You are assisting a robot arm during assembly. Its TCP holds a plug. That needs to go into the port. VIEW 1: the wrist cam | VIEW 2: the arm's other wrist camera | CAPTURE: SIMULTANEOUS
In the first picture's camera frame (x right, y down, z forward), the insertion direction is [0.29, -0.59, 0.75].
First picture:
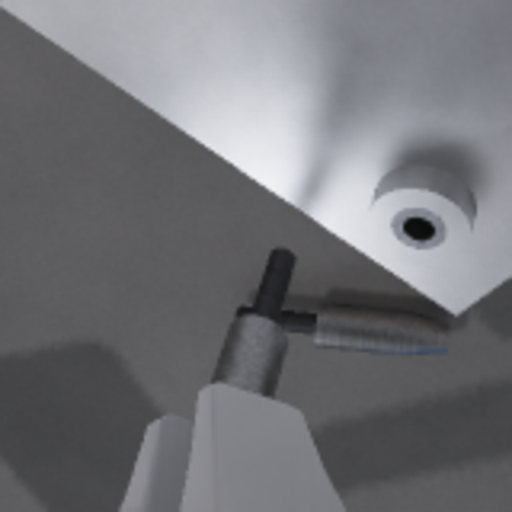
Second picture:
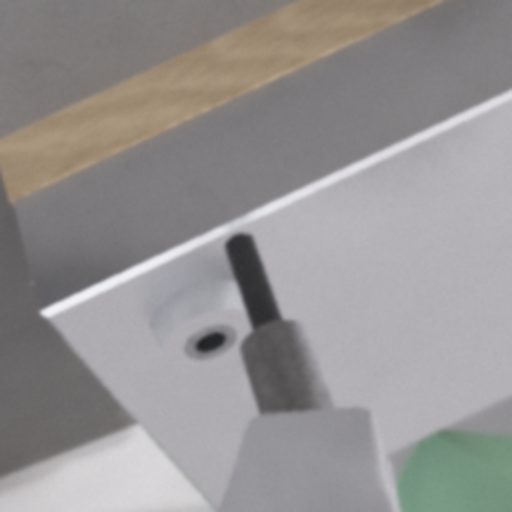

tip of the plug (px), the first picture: (283, 254)
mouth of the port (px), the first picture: (418, 228)
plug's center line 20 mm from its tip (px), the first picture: (246, 376)
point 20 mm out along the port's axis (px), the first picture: (389, 354)
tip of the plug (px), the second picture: (238, 239)
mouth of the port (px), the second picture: (210, 342)
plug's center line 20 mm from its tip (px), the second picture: (290, 389)
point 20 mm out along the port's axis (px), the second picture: (260, 485)
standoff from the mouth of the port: 0.2 mm
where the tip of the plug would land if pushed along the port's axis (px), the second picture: (237, 238)
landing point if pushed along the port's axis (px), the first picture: (284, 254)
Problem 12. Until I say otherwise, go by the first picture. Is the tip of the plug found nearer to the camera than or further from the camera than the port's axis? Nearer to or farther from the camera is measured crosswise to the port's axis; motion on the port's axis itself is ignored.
further
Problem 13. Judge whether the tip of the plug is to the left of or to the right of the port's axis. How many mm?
left, 15.2 mm
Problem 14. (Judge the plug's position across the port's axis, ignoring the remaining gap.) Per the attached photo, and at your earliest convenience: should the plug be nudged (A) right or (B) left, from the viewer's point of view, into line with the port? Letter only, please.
A
